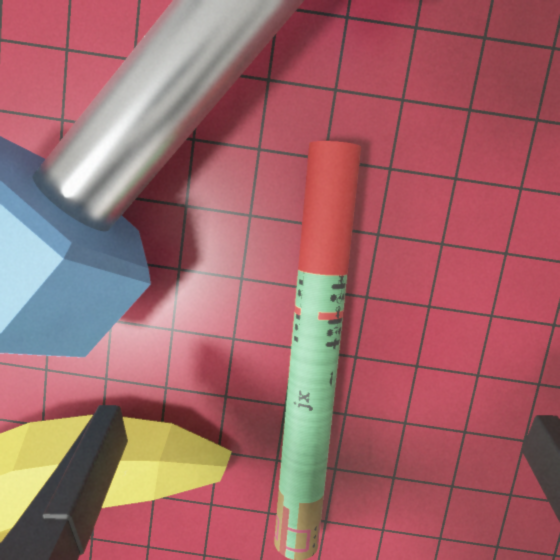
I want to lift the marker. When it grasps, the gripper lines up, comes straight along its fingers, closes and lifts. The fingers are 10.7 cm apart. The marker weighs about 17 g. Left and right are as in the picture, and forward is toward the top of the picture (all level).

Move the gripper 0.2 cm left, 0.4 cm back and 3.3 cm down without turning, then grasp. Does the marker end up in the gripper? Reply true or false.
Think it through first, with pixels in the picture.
Open fingertips: [154, 386] and [470, 393]
Their height above the table: 0.9 cm
Way in: clear.
The fingers overlap it by 0.9 cm from their tips.
Width at the pads: 1.5 cm
Once gripped, the pads press on it about 5° from head-on.
Weight: about 17 g
Center of mass: [314, 357]
The pads can hold that.
Answer: true
